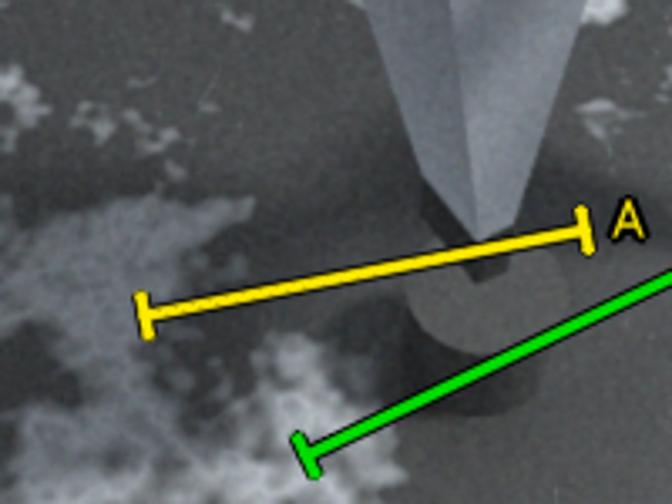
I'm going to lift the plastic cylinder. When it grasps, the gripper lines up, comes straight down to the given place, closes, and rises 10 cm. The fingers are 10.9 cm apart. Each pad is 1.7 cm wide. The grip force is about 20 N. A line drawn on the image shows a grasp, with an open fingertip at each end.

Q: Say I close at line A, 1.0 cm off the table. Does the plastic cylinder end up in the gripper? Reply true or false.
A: false
